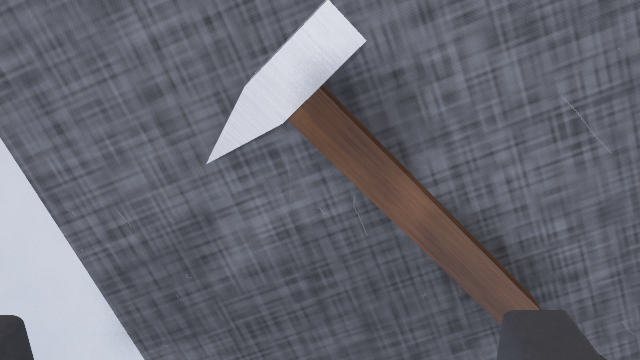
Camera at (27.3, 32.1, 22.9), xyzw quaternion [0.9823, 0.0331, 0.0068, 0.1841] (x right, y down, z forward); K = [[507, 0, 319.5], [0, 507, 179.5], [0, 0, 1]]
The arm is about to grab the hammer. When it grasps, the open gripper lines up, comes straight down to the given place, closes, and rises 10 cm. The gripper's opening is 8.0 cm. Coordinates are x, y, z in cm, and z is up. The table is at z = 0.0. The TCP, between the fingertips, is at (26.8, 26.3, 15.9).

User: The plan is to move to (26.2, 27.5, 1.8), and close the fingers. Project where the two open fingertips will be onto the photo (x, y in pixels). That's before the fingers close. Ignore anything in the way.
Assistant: (190, 98) and (381, 95)

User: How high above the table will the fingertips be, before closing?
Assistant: 1.8 cm

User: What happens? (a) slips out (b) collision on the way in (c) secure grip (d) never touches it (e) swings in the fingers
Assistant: c

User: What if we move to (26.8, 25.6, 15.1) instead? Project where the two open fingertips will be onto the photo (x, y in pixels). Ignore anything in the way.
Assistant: (58, 345) and (477, 341)

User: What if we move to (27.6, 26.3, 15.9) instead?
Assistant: (82, 345) and (548, 340)

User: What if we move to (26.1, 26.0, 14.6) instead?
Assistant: (31, 310) and (437, 306)
